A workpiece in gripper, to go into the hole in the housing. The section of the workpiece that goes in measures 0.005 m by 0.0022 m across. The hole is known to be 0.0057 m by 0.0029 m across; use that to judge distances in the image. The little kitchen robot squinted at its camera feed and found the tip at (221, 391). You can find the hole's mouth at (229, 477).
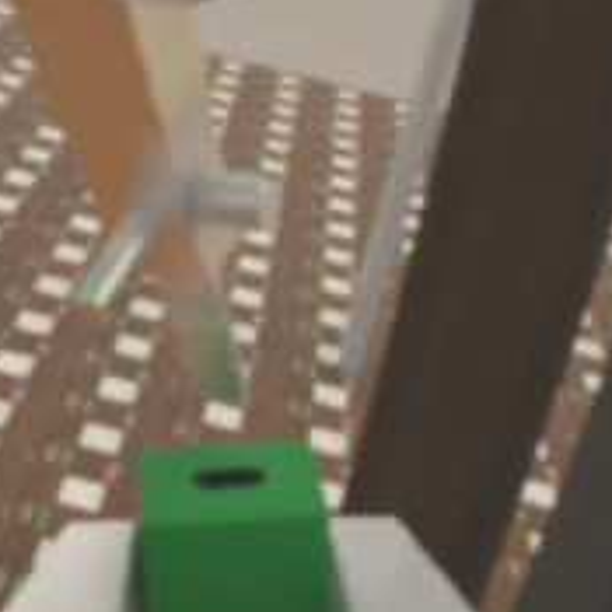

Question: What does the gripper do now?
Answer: Tilt the workpiece's rear end 11 degrees right and 17 degrees to the far side, pivoting on its tip. Turn it 31 degrees counterclockwise, as seen from its rear end. Move the workpiece 5.0 mm to the near side. Then push it straight in.

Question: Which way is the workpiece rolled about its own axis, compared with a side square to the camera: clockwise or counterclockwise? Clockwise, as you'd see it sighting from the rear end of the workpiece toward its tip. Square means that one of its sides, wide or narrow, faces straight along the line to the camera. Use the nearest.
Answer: clockwise
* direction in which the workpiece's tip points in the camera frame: [0.23, 0.68, 0.70]
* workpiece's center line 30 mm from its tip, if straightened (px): (211, 11)
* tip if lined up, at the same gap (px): (227, 422)
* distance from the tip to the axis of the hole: 5.0 mm
